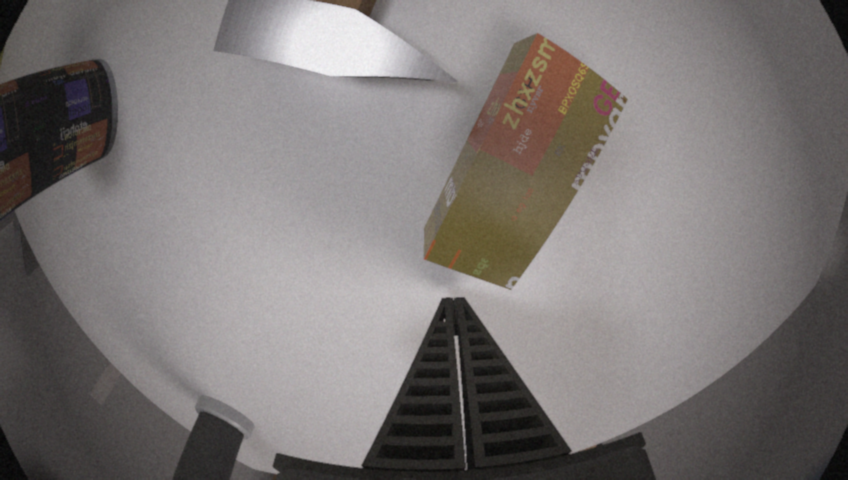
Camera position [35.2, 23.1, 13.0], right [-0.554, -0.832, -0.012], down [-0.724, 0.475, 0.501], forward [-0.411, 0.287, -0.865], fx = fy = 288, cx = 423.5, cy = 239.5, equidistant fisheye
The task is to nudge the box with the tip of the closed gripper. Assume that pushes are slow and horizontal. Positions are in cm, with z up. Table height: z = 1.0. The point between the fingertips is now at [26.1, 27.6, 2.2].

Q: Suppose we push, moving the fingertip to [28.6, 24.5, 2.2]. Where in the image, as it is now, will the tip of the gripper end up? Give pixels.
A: [483, 239]

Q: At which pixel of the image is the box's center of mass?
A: [518, 167]

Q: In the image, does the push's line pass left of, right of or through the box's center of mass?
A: Through it

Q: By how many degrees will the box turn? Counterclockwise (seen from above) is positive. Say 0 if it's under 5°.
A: 0
